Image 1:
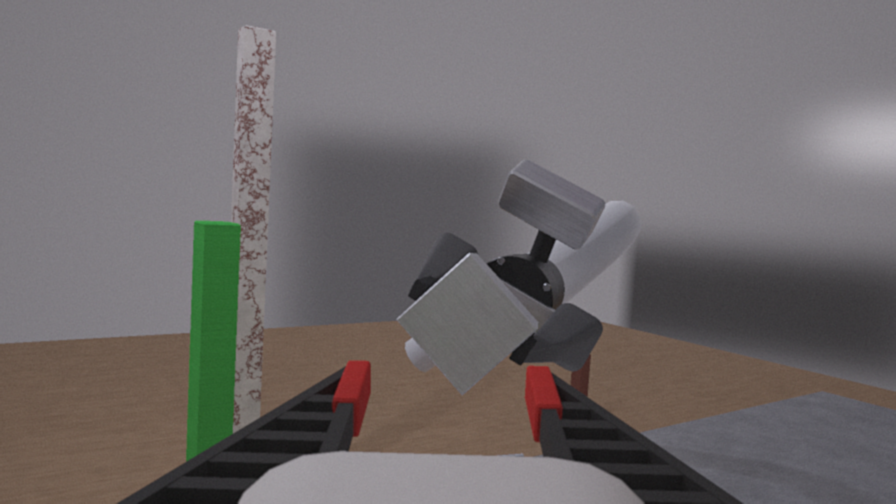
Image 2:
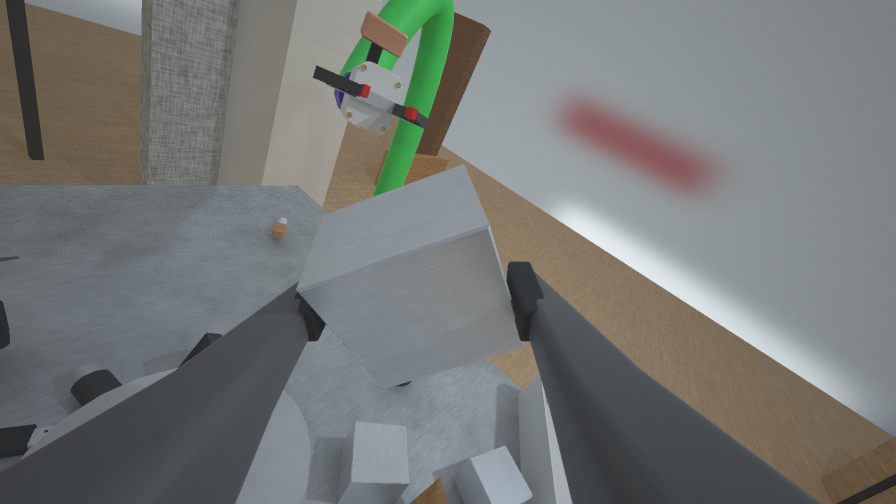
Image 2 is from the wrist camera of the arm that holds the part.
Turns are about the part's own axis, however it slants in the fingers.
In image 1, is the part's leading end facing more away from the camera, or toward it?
Toward

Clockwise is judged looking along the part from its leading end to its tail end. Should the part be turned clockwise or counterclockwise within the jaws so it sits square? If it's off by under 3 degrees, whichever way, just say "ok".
Counterclockwise
